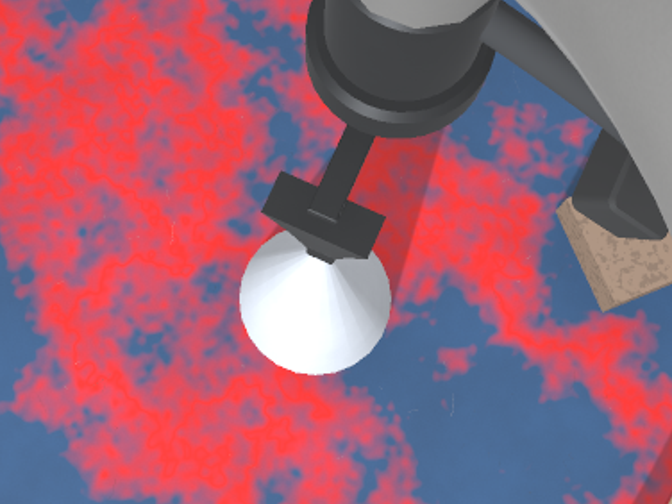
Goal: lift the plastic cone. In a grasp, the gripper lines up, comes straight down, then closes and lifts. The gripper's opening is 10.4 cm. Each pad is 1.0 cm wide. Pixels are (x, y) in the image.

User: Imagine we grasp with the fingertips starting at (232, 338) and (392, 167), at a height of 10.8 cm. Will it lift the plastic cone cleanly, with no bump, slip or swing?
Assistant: Yes
